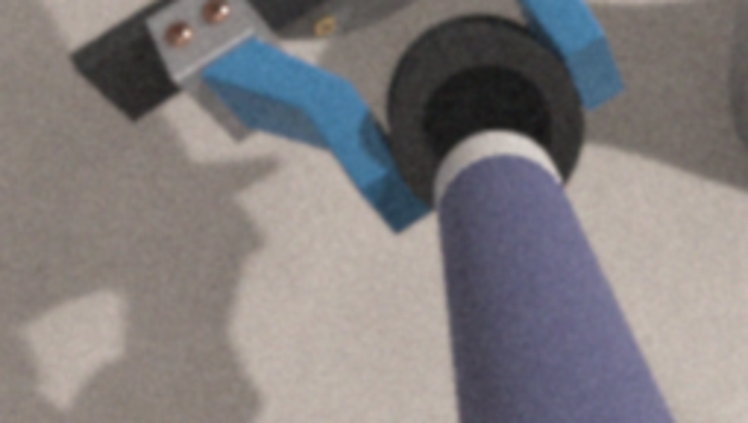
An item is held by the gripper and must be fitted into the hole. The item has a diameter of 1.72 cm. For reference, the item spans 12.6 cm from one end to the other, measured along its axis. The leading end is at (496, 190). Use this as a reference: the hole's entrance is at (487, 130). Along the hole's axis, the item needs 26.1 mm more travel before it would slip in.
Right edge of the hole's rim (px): (553, 129)
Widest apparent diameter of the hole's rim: 132 px
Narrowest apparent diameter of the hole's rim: 130 px
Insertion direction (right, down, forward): [-0.03, -0.11, 0.99]
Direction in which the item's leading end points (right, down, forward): [-0.06, -0.20, 0.98]
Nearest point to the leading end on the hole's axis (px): (496, 157)
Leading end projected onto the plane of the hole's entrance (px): (487, 158)

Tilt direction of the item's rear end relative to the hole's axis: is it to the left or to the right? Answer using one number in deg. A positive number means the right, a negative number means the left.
1

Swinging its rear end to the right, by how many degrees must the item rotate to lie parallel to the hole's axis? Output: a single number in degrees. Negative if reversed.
-1

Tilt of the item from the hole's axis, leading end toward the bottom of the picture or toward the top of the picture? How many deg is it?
Up, 5°

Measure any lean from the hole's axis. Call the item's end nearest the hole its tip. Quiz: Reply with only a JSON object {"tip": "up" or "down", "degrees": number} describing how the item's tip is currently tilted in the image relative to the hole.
{"tip": "up", "degrees": 5}

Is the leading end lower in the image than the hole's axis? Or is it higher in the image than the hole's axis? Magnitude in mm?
Lower, 4.6 mm
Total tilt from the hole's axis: 5°
